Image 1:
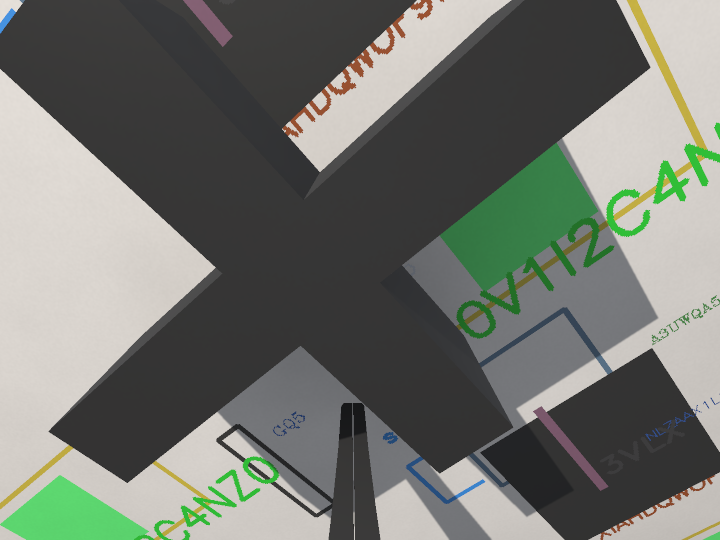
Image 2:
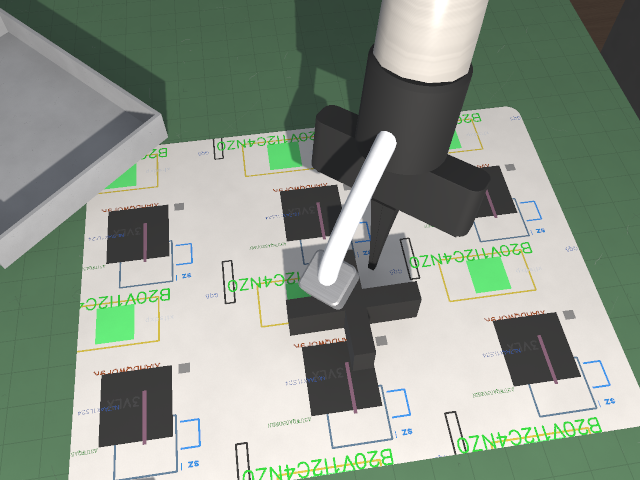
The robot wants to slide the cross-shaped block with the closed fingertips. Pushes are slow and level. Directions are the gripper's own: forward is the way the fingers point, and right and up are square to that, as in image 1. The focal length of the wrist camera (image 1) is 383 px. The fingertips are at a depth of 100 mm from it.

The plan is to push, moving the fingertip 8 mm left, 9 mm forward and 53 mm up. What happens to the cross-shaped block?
It slides along with almost no turn.
